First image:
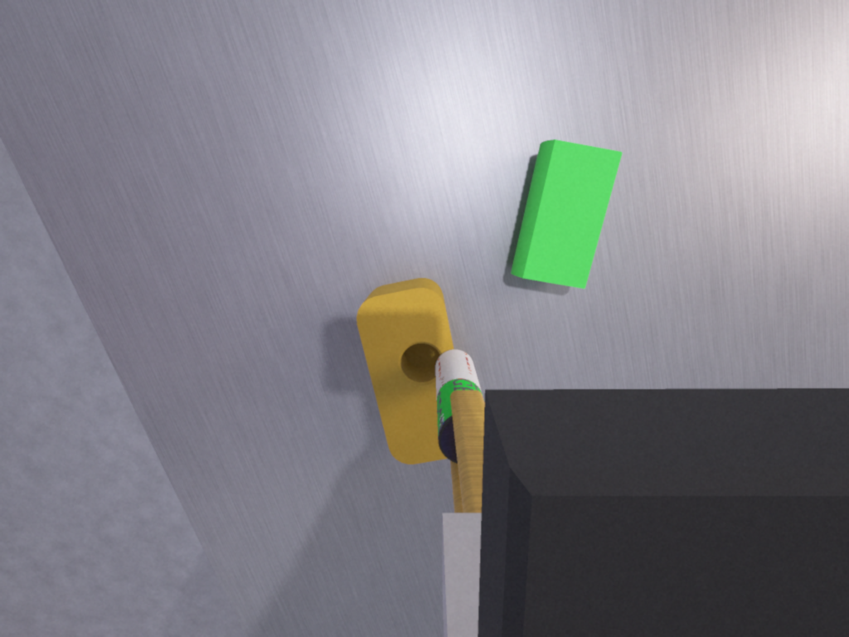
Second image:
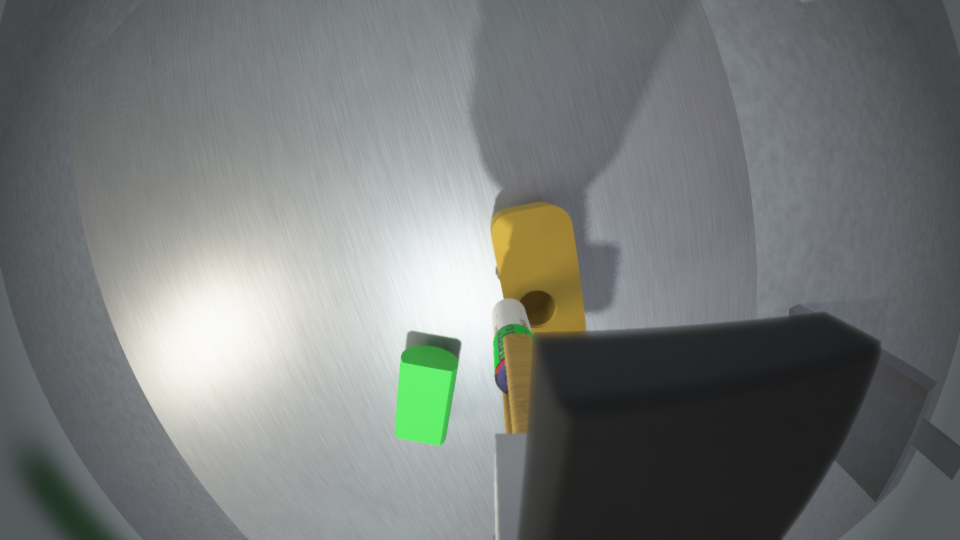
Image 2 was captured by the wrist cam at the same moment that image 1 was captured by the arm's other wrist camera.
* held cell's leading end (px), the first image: [454, 367]
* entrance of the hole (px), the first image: [421, 363]
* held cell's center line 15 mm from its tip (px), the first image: [456, 379]
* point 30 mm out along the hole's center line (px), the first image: [419, 389]
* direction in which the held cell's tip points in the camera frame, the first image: [0.02, -0.25, 0.97]
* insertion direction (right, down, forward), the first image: [0.01, -0.24, 0.97]
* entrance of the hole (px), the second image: [537, 309]
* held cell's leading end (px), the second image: [508, 314]
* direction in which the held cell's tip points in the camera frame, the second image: [0.01, -0.24, 0.97]
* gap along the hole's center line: 0.0061 m
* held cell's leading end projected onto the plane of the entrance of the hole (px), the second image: [507, 310]
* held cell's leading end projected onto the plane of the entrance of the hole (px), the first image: [453, 362]
